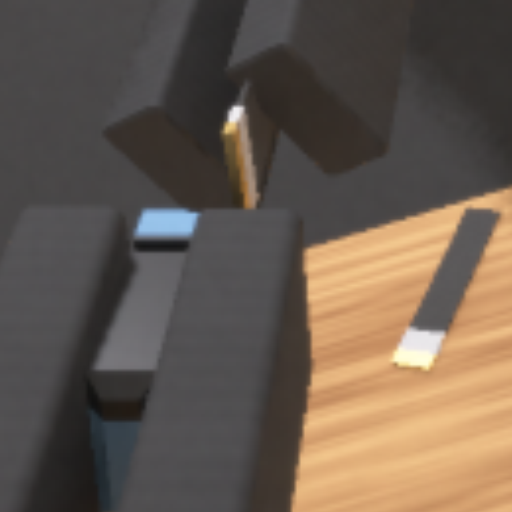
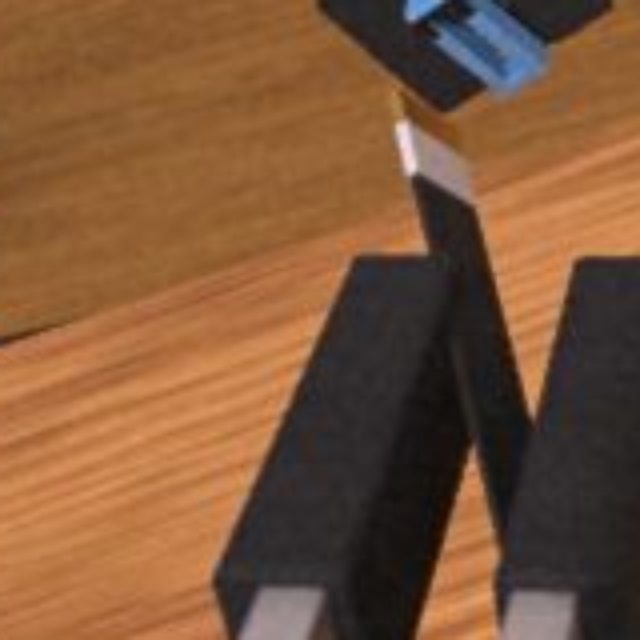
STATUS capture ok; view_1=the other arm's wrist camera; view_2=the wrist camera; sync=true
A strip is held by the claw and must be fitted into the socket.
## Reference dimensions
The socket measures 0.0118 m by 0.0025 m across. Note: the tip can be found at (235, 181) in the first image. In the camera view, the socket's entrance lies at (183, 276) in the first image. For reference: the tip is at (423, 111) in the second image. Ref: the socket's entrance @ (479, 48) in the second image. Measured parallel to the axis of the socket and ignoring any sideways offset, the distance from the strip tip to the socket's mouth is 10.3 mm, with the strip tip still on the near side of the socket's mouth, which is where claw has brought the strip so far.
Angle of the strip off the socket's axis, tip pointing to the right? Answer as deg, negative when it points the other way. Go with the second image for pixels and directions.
-13

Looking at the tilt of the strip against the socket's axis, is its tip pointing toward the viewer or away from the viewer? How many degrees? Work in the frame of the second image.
9° toward

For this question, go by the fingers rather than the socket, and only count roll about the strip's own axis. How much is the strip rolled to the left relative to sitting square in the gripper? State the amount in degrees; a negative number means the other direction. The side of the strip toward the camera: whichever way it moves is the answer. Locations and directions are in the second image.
22
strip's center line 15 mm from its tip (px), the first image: (249, 138)
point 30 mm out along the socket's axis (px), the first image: (234, 114)
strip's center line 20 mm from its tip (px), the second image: (465, 279)
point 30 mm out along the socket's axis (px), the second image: (475, 266)
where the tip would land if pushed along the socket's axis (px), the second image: (427, 43)
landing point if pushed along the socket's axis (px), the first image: (218, 242)
